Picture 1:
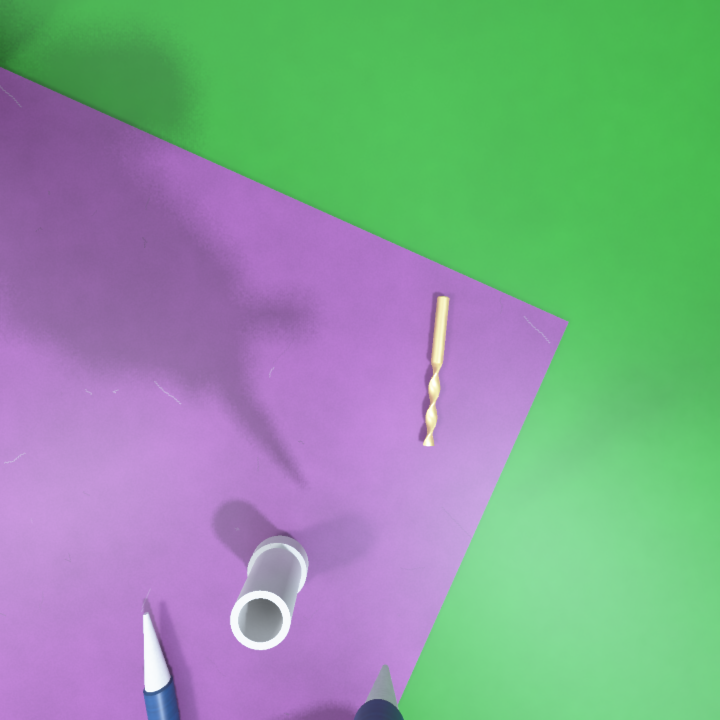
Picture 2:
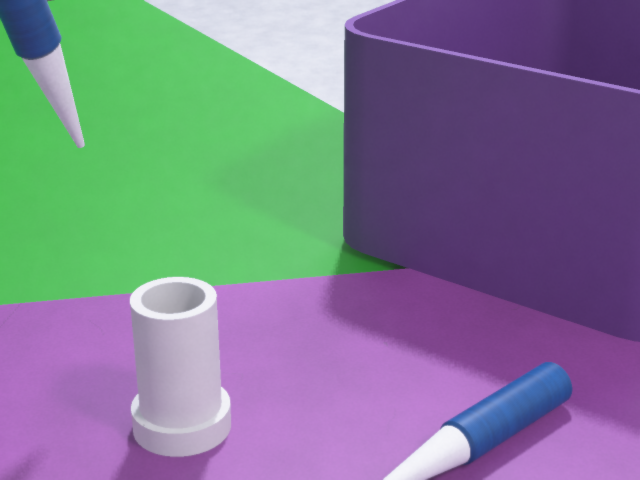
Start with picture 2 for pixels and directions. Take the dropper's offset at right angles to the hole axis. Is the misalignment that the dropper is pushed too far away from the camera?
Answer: Yes

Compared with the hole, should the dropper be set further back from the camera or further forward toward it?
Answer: Further forward

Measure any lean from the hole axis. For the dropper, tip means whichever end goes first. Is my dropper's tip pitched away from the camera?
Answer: Yes.

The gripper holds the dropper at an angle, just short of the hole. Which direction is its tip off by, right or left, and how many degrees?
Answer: Right, 14 degrees

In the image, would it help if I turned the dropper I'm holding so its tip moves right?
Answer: No

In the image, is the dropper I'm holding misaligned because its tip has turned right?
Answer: Yes

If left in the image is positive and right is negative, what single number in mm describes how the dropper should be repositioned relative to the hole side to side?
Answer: -18.4 mm

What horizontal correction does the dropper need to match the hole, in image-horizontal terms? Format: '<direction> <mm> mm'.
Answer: right 18.4 mm
